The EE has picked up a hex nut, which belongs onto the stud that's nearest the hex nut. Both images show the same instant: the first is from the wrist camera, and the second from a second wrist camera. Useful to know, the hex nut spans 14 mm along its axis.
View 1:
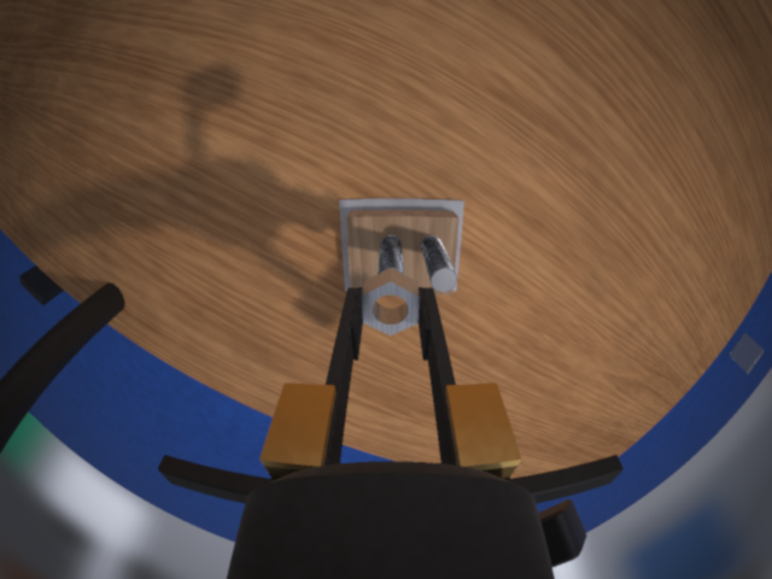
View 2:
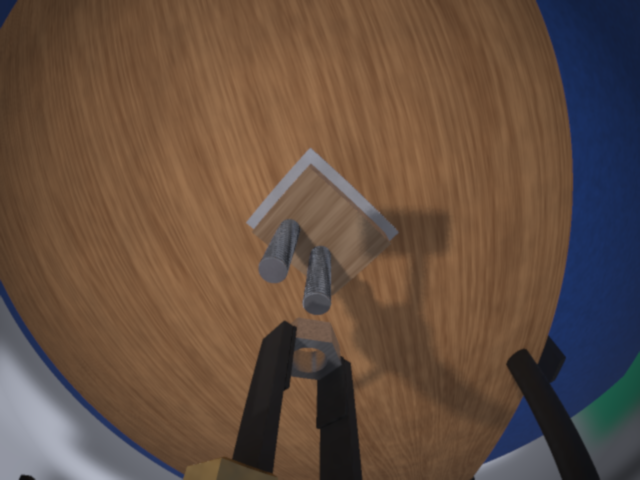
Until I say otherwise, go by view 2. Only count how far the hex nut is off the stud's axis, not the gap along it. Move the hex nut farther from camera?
No

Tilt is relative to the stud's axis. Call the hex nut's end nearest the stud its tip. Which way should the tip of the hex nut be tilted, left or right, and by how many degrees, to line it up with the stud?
Right, 3 degrees

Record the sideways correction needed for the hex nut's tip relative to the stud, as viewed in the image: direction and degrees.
Right, 3°

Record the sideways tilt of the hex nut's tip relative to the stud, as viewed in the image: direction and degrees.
Left, 3°

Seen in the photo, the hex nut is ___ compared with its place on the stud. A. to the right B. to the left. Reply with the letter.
B
